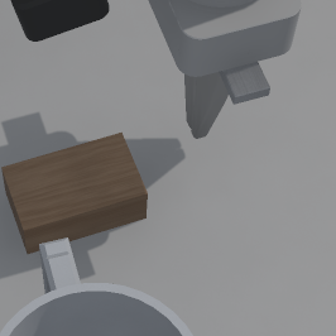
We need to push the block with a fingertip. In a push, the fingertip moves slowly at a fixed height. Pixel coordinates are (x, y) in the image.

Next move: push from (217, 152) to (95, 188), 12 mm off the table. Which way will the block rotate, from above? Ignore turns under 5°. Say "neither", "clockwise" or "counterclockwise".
neither

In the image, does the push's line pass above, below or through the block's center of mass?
Through it

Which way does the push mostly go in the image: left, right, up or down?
left
